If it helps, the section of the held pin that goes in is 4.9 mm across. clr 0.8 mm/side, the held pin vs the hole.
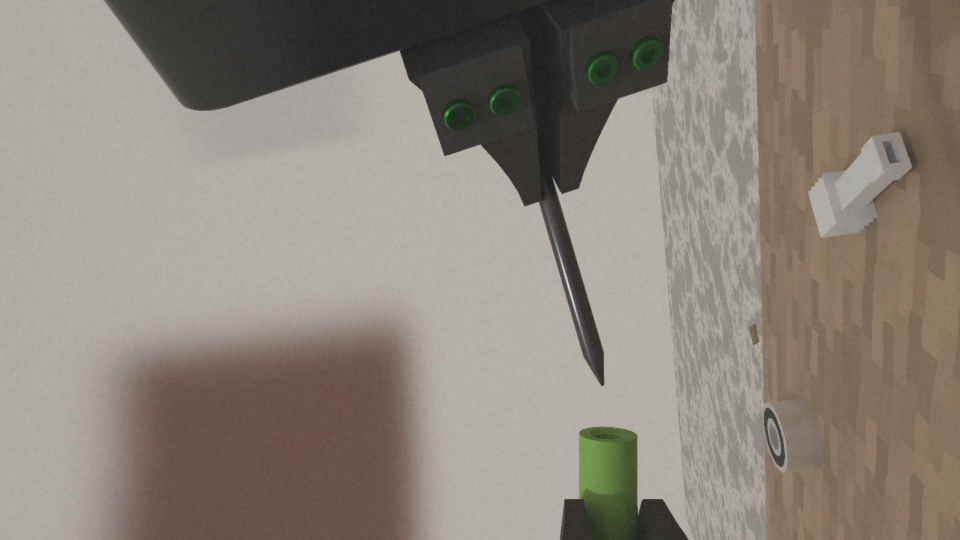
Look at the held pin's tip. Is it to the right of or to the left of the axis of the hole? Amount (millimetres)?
1.1 mm left

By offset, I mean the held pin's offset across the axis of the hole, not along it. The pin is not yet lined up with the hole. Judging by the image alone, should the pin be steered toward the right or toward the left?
Toward the right

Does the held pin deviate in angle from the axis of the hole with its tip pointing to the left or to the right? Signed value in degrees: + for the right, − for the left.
+16

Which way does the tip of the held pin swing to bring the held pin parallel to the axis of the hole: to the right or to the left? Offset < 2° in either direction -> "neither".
Left

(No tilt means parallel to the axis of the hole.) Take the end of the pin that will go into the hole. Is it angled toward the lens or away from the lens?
Toward the lens

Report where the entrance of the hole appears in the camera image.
[607, 434]

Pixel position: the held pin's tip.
[602, 385]

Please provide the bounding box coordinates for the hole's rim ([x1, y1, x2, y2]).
[593, 430, 622, 438]

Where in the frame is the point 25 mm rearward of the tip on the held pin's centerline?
[572, 282]

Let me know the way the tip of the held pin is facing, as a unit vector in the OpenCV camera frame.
[0.26, 0.96, -0.12]

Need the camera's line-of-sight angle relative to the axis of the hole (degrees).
75

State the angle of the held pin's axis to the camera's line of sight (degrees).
83

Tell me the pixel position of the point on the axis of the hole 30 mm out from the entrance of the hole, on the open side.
[607, 303]

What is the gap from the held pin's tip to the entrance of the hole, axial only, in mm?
10.8

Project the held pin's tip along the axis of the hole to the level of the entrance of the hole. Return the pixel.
[602, 432]

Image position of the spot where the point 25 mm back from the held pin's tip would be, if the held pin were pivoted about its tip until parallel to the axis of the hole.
[602, 278]

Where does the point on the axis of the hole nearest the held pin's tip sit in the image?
[607, 386]
